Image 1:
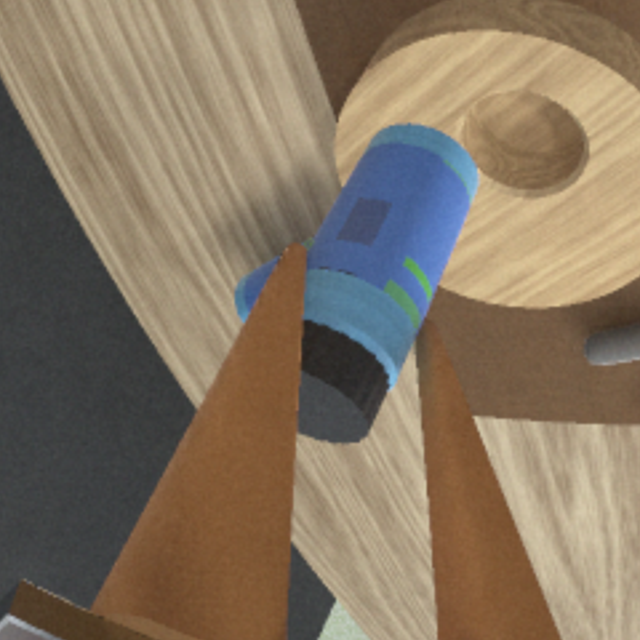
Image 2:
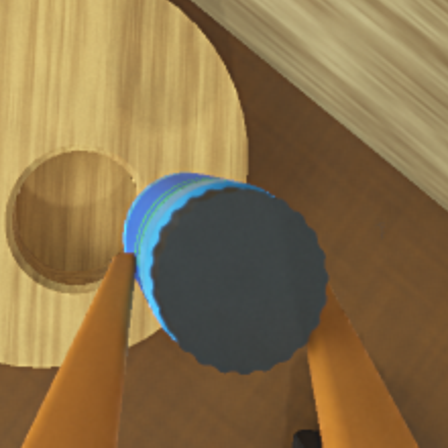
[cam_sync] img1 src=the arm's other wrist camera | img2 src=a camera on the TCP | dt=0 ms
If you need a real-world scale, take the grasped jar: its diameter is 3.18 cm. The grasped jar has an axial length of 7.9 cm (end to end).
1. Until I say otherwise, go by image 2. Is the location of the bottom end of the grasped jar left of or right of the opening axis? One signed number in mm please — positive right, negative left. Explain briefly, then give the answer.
Leading end at [184, 234], opening at [78, 218]
Gap along the axis ≈ 34.5 mm
Pushed straight in, it lands at [168, 215]
Its miss has a component of 90.1 px right
Scale that way ≈ 3.37 px/mm
Offset = 90.1 / 3.37 = 26.7 mm
So: +26.7

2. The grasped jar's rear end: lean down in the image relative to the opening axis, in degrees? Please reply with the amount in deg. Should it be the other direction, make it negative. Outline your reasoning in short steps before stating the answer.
Leading end at [184, 234]
50 mm back along its center line: [215, 258]
If it were straight, that would be at [216, 275]
The difference has a component of 16.7 px up in the image
At about 5.11 px/mm, that's 16.7 / 5.11 = 3.3 mm
Its rear end leans asin(3.3 / 50) = 4° that way, so its leading end points down in the image
So: -4
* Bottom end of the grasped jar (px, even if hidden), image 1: [424, 164]
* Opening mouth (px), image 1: [521, 146]
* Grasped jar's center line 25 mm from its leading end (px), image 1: [392, 229]
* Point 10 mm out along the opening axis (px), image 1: [515, 166]
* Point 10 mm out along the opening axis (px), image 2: [79, 223]
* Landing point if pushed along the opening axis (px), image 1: [455, 93]

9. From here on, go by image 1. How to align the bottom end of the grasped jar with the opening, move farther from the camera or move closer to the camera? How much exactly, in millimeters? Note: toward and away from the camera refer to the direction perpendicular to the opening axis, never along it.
10.6 mm farther
